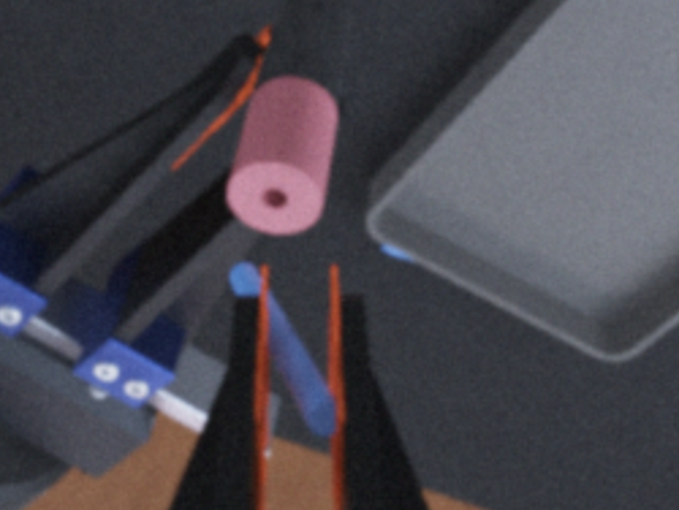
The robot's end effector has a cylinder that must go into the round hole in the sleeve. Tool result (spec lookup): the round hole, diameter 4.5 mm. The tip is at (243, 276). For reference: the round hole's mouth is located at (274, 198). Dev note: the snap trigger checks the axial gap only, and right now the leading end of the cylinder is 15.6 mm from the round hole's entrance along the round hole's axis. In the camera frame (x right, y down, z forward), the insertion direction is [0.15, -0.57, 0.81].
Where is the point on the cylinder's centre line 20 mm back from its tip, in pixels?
(273, 327)

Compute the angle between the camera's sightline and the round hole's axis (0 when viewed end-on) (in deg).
43.8

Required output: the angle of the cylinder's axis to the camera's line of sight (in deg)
23.8

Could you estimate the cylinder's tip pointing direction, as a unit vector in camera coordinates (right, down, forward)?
[-0.23, -0.16, 0.96]

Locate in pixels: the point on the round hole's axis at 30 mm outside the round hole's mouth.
(243, 342)

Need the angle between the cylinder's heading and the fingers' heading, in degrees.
21.3

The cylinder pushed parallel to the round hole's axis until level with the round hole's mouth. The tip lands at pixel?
(259, 206)

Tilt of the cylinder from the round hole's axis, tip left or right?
left

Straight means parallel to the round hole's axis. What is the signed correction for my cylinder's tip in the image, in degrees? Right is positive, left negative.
16.4°

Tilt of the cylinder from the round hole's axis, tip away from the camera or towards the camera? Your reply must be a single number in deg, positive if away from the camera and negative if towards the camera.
29.9

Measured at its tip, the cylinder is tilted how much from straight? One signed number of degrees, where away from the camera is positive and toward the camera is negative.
+29.9°

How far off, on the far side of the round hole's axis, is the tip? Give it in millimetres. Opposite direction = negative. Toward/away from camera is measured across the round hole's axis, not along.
2.4

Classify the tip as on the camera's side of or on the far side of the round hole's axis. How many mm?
2.4 mm to the far side

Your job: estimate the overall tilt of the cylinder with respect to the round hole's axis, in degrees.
33.7
